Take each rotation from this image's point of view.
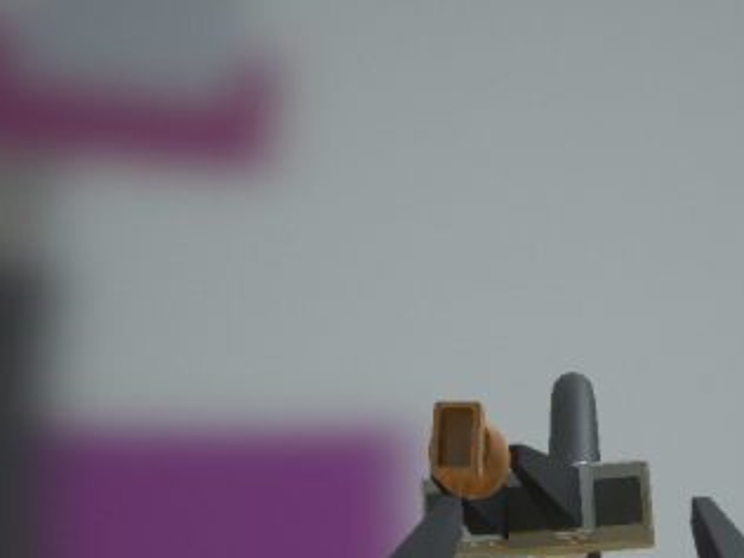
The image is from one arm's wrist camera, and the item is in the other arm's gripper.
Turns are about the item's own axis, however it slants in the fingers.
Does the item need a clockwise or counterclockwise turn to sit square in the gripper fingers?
counterclockwise

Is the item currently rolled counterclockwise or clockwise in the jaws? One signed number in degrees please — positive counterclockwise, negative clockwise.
-5
